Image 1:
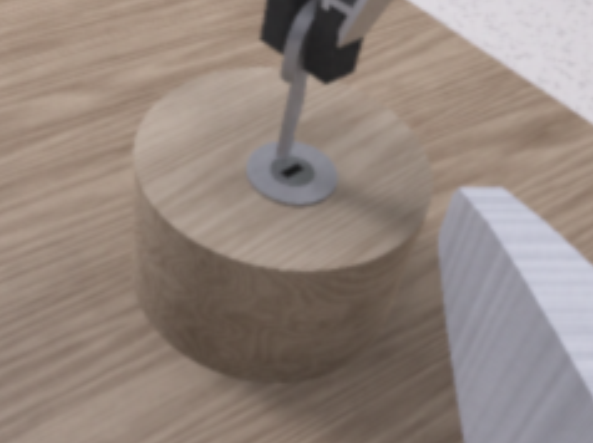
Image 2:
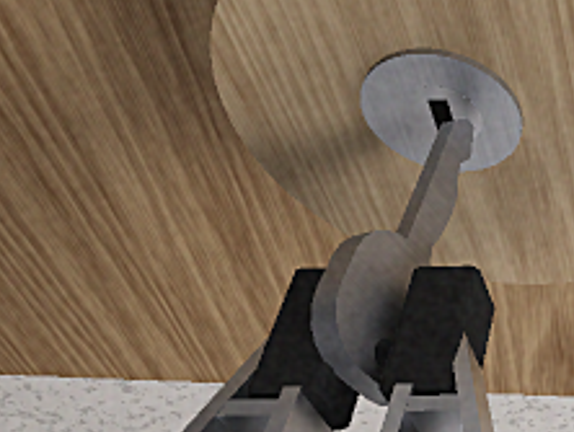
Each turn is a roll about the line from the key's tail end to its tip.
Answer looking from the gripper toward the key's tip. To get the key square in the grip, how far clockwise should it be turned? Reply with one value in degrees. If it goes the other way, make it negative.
+19
